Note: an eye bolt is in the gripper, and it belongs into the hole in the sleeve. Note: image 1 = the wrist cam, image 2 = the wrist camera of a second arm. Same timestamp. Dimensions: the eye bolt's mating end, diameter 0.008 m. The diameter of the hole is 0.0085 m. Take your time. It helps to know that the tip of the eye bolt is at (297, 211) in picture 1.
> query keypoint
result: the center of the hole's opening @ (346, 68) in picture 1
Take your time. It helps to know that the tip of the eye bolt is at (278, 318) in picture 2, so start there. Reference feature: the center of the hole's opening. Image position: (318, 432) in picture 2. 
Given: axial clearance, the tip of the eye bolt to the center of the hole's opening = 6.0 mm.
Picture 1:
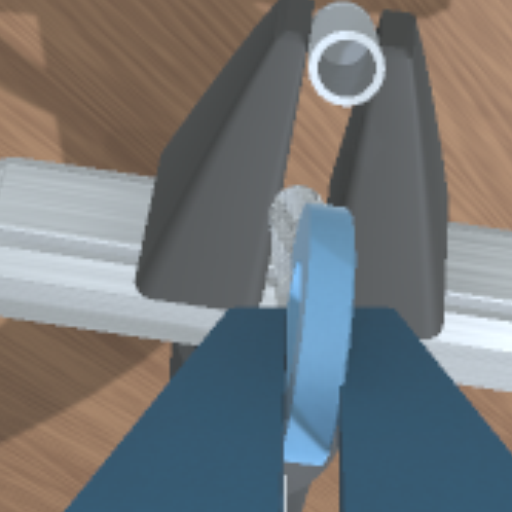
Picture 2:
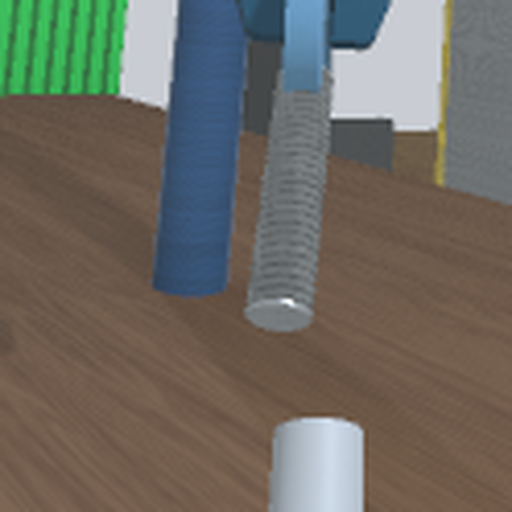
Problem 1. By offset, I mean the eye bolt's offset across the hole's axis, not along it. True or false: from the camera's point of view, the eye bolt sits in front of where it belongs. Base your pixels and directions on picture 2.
True
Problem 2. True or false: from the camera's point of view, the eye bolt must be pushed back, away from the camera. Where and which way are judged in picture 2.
True
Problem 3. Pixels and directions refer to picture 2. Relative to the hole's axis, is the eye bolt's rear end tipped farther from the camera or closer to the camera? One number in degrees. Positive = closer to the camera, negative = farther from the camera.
-1
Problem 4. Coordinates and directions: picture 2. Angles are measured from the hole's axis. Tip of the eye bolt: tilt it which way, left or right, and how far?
3° to the right
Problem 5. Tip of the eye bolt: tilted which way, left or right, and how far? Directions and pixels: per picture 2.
3° to the left
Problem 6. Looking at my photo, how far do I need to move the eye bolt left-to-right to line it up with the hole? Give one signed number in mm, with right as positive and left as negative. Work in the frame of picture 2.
+5.4 mm
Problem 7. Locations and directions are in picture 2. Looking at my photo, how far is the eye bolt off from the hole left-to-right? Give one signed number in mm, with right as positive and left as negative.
-5.4 mm
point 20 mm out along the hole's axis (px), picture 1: (351, 101)
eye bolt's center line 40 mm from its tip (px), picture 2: (311, 31)
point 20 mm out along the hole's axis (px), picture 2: (324, 270)
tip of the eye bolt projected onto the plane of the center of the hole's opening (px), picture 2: (275, 374)
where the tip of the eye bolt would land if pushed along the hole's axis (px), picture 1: (298, 198)
